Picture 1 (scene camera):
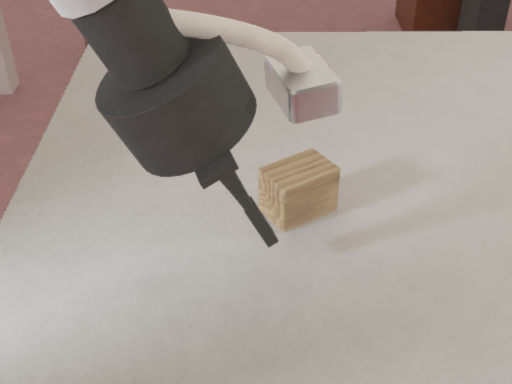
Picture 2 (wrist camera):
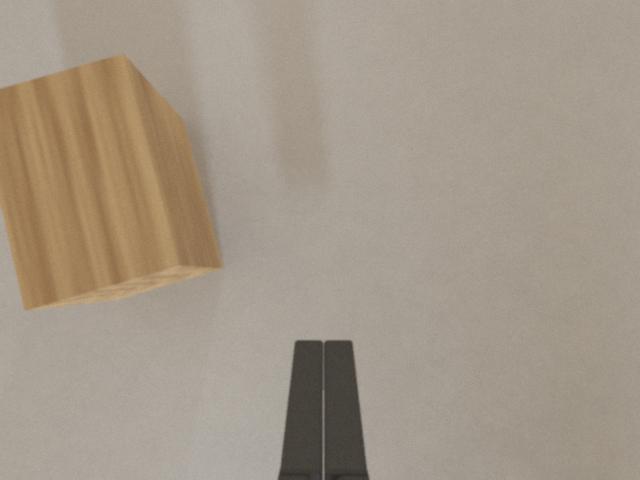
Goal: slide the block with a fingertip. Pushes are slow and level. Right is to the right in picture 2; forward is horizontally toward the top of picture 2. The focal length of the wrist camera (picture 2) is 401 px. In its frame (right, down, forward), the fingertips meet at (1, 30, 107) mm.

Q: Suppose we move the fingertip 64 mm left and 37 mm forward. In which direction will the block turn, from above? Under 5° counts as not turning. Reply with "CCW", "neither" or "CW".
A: CW
